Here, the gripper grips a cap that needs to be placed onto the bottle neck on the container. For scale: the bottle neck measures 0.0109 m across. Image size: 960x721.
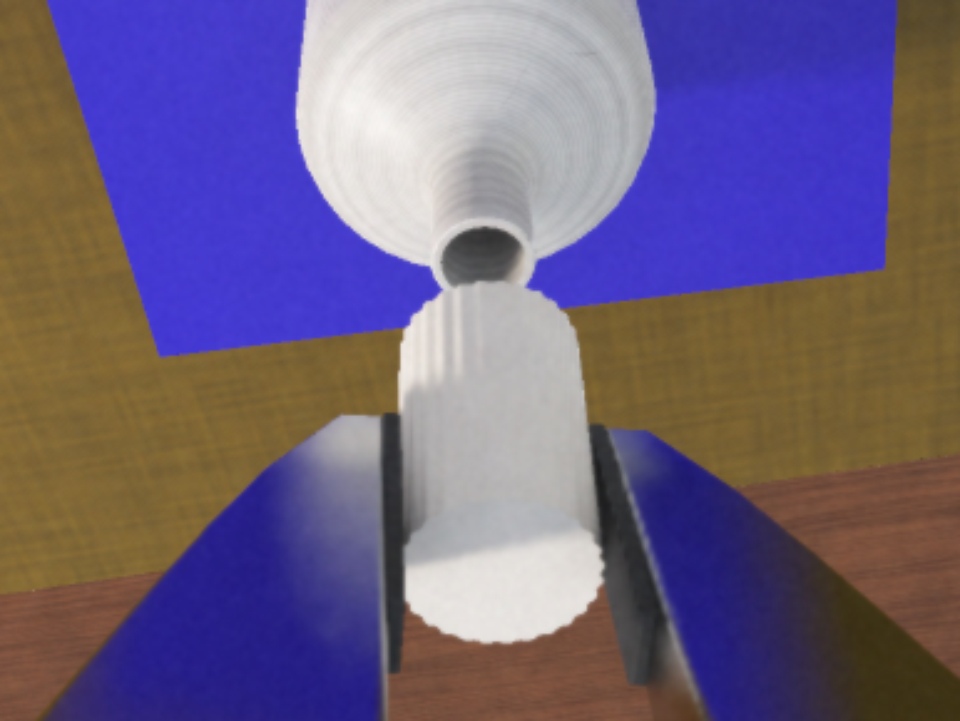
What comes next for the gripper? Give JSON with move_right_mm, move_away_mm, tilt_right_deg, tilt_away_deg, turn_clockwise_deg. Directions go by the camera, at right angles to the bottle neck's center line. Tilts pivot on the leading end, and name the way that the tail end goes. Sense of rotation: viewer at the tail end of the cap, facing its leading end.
{"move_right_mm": 0.0, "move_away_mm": 0.0, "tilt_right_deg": 0, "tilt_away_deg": 0, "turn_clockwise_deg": 0}

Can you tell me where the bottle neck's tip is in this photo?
(483, 262)

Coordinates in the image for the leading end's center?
(489, 353)

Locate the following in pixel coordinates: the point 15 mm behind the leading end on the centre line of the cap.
(494, 455)

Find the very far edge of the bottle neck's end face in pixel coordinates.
(486, 304)

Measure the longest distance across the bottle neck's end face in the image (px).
105

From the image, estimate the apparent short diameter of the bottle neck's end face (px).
85

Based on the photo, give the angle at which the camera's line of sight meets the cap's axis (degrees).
38

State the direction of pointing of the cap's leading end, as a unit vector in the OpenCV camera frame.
[0.02, -0.65, 0.76]

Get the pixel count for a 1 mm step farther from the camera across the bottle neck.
7.9

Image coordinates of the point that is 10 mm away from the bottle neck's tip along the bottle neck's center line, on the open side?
(487, 320)

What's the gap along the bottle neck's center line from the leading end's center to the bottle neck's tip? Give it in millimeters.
15.4 mm

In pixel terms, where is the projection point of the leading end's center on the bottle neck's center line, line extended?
(489, 353)

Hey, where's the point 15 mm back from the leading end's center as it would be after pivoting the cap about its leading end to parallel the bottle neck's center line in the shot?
(495, 455)

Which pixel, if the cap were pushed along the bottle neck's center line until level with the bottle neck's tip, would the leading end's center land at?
(483, 262)
